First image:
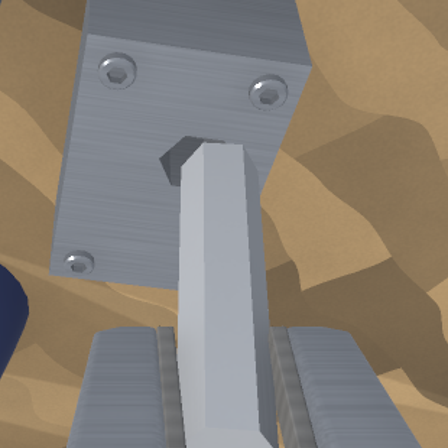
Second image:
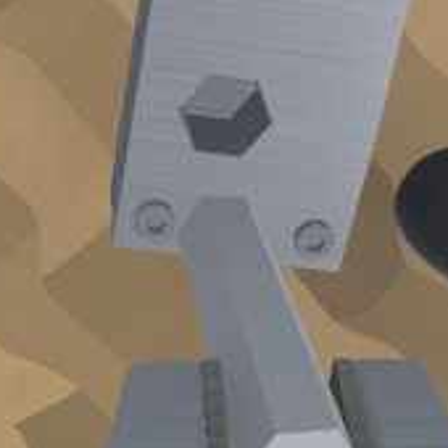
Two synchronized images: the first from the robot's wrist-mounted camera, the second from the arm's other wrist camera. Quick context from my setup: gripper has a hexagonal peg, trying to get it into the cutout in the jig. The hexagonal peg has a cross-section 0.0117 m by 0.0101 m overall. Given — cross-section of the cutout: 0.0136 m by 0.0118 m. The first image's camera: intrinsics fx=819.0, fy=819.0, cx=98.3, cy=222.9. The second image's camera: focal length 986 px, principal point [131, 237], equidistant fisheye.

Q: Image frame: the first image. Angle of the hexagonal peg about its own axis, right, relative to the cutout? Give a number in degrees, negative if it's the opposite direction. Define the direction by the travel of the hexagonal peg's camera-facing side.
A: -8.6
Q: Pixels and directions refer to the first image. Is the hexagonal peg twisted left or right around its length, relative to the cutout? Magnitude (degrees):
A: left, 8.6 degrees
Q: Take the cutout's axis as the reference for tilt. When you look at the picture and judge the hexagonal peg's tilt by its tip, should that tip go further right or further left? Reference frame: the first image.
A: The tip should go further left.
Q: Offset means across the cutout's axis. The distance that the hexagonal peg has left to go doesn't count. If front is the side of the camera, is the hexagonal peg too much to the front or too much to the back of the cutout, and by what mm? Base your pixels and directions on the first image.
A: Too much to the front, 10.6 mm.
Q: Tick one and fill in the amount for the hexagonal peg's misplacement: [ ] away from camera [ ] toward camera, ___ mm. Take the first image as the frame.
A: Toward camera, 10.6 mm
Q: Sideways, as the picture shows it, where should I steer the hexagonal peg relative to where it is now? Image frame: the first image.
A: Further left
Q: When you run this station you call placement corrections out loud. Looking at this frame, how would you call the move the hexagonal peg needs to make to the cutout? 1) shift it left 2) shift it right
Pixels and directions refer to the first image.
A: 1
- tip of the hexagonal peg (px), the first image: [219, 168]
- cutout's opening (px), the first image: [197, 163]
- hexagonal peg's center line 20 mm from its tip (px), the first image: [222, 267]
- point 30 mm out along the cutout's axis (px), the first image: [208, 298]
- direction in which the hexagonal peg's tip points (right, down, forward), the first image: [0.08, -0.72, 0.69]
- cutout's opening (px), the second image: [225, 116]
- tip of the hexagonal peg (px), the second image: [220, 231]
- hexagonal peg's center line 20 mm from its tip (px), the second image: [248, 312]
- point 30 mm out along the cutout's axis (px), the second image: [256, 214]
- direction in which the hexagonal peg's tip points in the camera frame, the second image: [-0.08, -0.48, 0.87]
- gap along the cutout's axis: 13.5 mm
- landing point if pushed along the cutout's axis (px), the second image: [210, 186]
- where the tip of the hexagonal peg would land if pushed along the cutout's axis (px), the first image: [213, 113]
